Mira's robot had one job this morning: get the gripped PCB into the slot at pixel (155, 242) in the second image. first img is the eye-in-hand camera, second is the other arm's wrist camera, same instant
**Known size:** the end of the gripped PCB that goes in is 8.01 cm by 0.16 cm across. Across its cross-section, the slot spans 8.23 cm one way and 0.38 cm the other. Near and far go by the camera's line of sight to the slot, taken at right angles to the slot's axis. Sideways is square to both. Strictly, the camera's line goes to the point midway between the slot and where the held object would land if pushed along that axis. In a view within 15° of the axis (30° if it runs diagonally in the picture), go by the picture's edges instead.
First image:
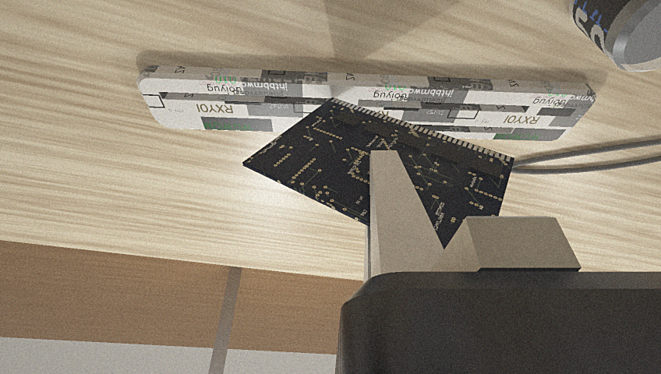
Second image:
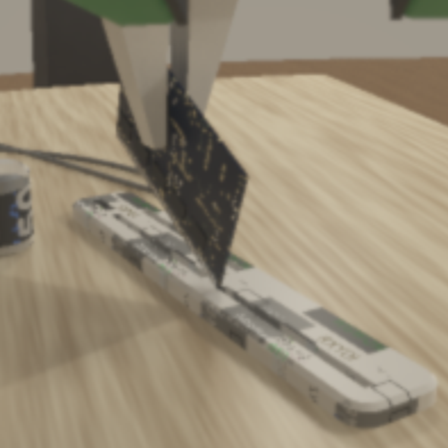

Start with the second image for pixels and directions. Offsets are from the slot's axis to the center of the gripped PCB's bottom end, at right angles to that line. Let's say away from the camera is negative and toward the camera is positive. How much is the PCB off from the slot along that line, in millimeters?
+20 mm

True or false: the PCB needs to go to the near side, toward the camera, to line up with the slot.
False

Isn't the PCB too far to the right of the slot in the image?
Yes

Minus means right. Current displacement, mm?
-4 mm

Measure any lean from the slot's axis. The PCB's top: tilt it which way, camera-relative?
Away from the camera.

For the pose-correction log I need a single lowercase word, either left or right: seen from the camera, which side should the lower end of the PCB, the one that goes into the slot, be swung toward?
right

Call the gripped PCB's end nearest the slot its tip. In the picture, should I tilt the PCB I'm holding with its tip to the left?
No

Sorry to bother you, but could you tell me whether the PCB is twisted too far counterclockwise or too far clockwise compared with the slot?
Counterclockwise

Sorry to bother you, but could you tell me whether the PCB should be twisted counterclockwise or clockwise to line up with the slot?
Clockwise

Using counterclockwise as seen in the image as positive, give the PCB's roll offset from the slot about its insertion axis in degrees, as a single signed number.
3
